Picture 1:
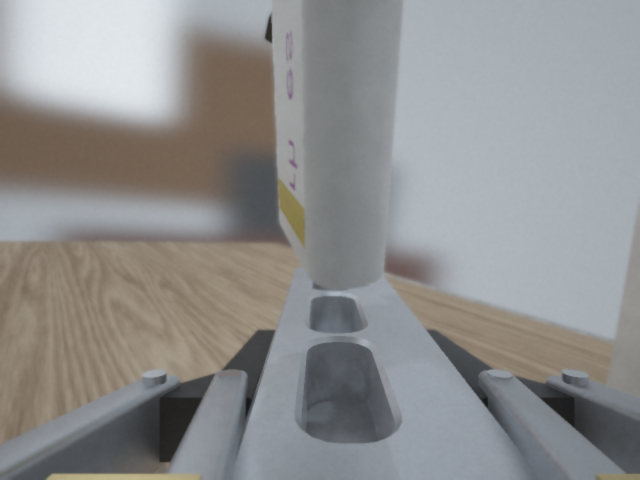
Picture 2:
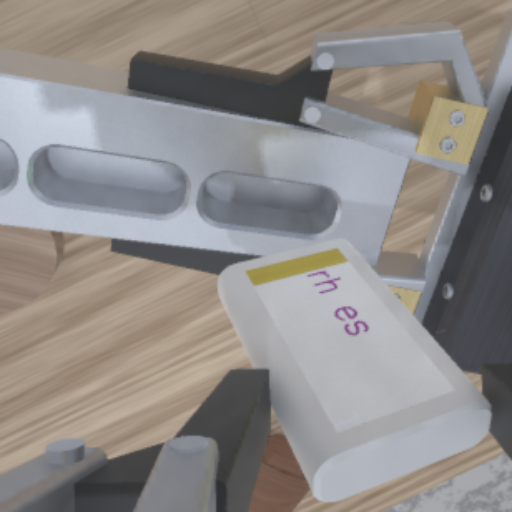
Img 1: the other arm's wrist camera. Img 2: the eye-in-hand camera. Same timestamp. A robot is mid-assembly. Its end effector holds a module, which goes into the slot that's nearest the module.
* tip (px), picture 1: [322, 246]
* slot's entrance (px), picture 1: [342, 375]
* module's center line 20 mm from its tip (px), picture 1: [323, 142]
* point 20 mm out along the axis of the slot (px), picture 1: [343, 283]
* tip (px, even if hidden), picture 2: [286, 269]
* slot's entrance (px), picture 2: [270, 206]
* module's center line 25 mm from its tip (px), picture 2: [324, 326]
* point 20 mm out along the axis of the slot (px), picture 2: [278, 239]
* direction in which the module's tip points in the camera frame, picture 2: [-0.40, -0.48, 0.78]
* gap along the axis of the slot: 28.2 mm
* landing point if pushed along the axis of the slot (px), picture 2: [275, 220]
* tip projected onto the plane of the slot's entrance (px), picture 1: [322, 380]

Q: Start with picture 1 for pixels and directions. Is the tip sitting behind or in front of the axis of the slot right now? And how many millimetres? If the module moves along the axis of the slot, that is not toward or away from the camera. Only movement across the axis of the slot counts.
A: 2.3 mm in front

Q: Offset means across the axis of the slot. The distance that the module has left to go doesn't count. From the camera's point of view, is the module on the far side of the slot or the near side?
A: The near side

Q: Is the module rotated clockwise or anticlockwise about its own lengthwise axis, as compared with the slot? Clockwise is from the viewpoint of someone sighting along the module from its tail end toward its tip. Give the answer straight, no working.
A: anticlockwise

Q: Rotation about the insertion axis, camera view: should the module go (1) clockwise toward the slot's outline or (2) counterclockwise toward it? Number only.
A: 1

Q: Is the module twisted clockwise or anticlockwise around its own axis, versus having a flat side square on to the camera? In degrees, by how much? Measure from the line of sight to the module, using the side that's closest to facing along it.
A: 16° anticlockwise

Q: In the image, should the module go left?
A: No

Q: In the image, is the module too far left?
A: Yes

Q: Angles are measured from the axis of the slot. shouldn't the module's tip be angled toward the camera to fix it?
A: yes

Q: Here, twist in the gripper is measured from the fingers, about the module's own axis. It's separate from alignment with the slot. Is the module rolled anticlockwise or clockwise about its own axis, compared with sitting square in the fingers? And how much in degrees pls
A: 1° clockwise
